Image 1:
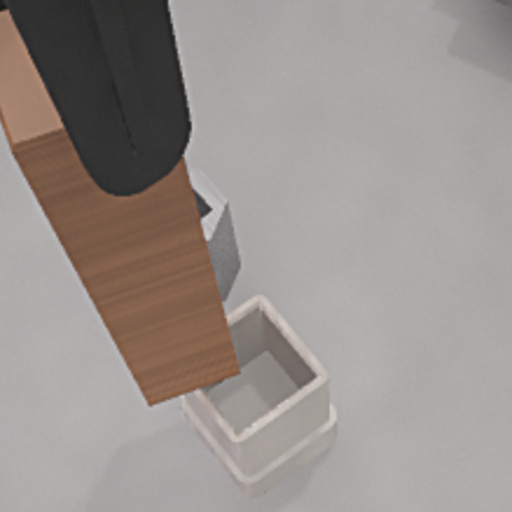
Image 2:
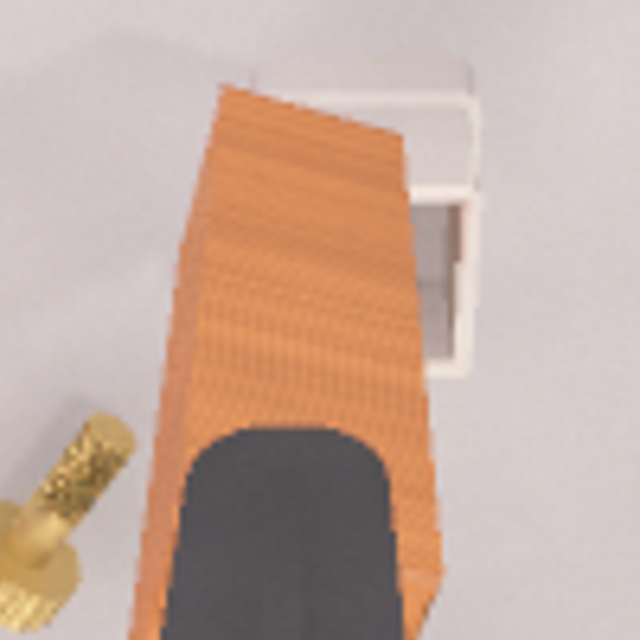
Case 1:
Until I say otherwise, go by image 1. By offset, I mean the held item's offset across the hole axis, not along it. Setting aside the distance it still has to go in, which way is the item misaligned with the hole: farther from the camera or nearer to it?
Farther

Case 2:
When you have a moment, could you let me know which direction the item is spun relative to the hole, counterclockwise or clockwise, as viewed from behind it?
Clockwise

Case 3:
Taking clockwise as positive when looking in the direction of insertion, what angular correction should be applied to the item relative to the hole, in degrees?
-16°

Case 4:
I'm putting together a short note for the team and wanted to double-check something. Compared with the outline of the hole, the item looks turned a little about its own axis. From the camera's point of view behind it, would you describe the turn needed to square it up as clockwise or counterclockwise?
Counterclockwise

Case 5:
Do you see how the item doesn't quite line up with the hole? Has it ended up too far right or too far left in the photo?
It's ended up too far left.

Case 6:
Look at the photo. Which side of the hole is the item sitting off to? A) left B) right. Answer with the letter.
A

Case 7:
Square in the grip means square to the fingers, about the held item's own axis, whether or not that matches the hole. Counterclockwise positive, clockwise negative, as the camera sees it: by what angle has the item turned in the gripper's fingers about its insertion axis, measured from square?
-16°

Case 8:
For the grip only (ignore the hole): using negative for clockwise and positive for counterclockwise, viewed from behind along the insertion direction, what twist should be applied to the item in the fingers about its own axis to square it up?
16°
